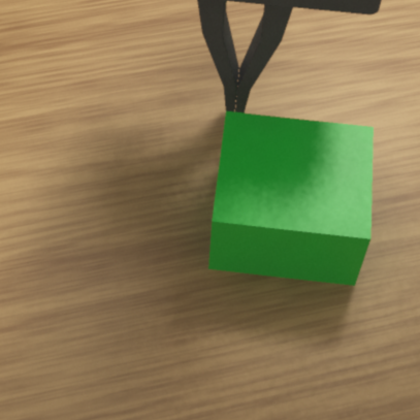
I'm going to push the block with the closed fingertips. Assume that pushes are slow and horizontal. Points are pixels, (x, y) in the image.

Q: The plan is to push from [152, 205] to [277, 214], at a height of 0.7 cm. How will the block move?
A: It slides along with almost no turn.
